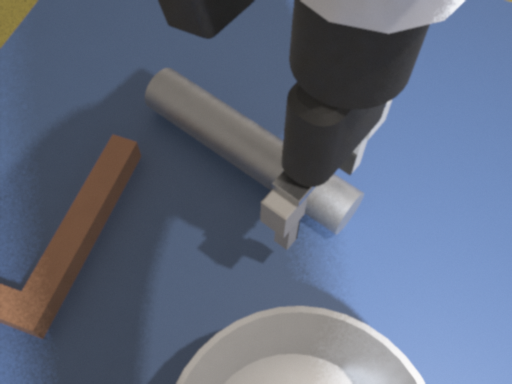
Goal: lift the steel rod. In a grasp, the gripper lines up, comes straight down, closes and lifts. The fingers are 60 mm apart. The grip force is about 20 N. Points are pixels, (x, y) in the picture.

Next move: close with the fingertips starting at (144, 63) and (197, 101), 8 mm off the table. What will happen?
A finger hits the steel rod on the way in.
